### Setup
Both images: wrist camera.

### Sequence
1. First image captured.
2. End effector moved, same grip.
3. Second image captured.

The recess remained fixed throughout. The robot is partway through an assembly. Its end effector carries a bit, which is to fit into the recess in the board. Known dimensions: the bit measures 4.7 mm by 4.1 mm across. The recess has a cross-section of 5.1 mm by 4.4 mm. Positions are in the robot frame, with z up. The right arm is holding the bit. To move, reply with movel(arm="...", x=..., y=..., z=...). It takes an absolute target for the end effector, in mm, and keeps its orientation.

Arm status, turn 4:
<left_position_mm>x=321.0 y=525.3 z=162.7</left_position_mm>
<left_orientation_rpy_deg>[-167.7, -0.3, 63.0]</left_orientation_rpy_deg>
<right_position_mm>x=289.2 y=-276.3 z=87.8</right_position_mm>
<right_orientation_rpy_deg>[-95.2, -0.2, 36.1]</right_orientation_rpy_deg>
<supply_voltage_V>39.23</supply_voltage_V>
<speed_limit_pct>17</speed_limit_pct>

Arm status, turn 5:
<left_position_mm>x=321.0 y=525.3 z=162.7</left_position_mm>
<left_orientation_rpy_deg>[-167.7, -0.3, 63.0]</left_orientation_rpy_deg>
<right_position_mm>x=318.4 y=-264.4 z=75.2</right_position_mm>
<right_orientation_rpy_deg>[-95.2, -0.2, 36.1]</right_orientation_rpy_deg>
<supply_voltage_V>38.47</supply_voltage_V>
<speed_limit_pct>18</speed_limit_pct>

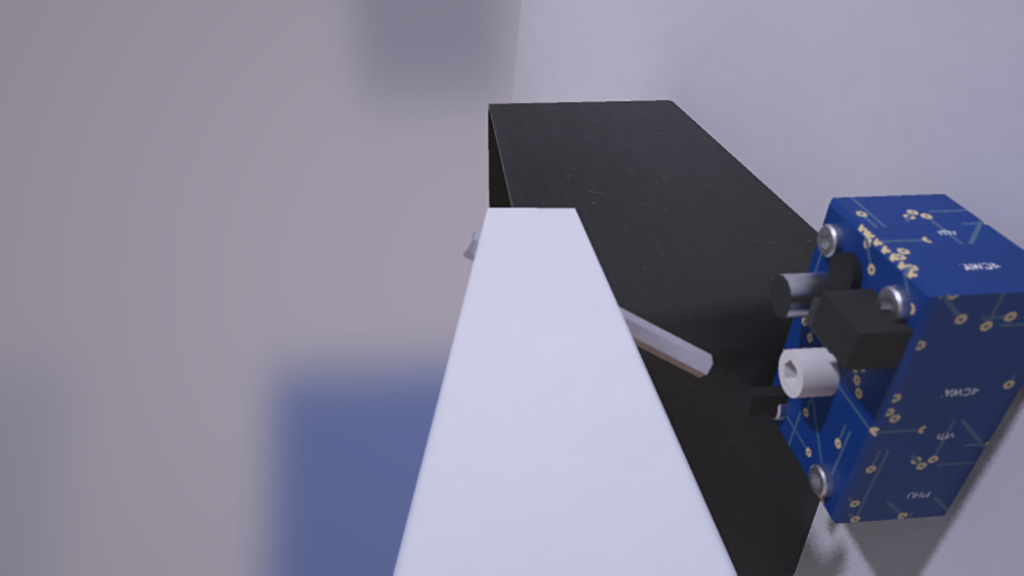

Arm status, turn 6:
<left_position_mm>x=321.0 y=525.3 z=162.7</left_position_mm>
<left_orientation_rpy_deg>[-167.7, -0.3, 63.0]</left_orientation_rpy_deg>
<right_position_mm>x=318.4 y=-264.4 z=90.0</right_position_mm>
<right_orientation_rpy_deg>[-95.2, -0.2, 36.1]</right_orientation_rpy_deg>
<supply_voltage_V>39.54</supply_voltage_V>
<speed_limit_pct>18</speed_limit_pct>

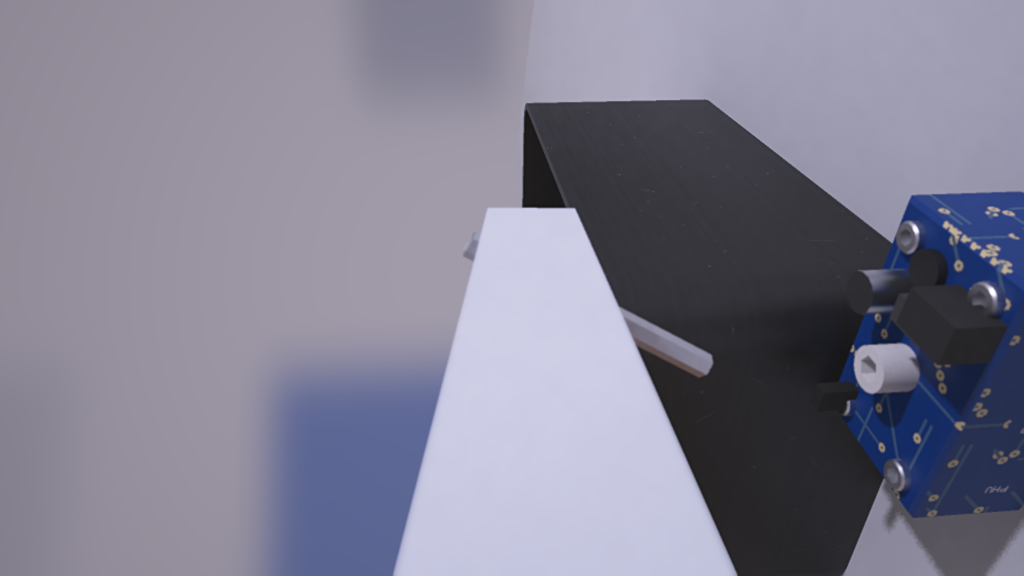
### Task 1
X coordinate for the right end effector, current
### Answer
318.4 mm

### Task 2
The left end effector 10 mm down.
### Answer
movel(arm="left", x=321.0, y=525.3, z=152.7)
